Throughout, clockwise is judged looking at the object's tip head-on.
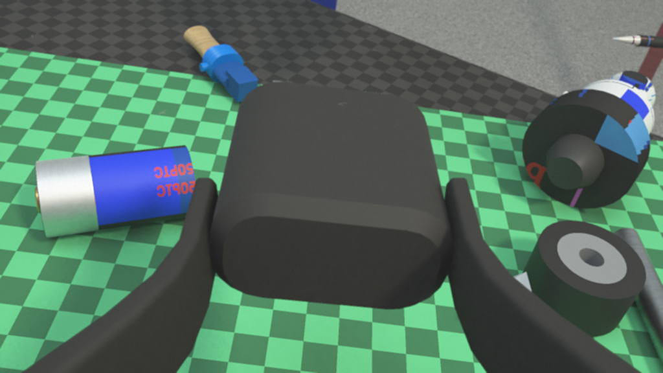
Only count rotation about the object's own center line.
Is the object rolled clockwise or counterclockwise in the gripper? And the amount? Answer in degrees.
counterclockwise, 8°
